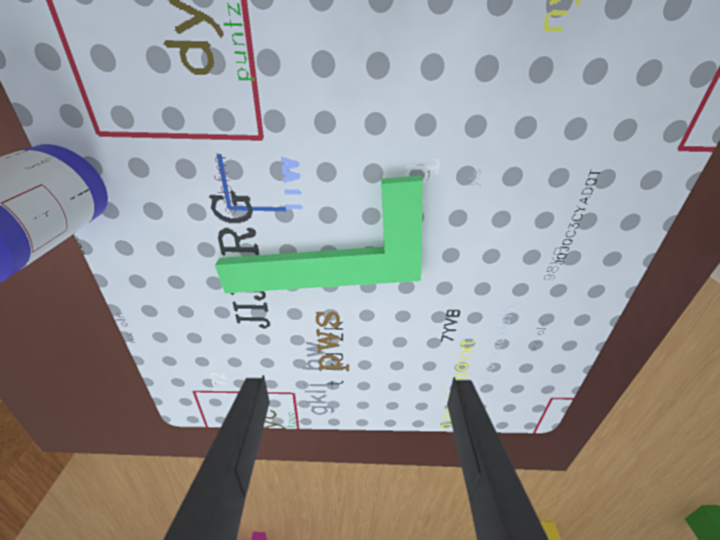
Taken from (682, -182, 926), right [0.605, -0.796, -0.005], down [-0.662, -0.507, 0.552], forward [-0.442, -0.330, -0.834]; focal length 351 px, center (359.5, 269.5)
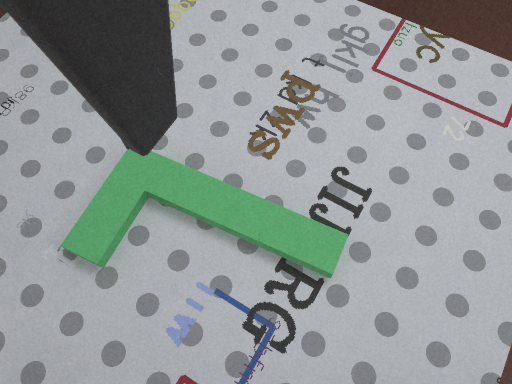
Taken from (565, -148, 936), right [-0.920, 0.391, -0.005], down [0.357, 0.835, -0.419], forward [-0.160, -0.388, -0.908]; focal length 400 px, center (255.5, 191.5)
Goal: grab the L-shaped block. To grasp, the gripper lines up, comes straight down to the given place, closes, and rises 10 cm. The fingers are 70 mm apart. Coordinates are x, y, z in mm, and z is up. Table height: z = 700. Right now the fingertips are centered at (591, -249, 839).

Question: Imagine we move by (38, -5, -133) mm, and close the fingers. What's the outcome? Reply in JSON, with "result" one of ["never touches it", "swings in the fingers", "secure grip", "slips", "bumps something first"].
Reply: {"result": "secure grip"}
